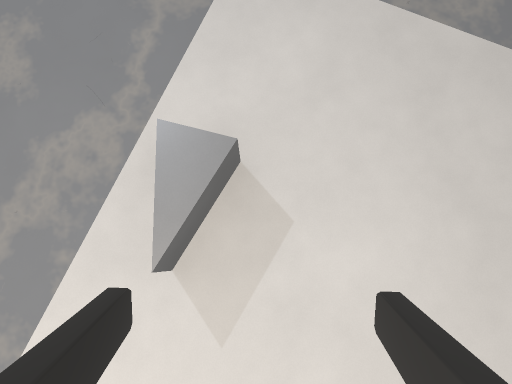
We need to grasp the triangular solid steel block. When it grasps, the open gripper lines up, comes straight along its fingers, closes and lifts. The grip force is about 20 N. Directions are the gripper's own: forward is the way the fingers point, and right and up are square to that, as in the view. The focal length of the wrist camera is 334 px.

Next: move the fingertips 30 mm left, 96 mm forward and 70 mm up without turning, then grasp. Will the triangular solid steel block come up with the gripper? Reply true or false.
false

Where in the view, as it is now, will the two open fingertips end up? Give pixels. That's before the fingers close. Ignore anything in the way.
[135, 108] and [269, 110]

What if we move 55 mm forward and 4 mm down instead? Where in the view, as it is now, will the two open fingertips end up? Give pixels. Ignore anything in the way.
[174, 258] and [333, 261]

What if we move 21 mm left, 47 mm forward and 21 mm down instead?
[124, 300] and [289, 302]
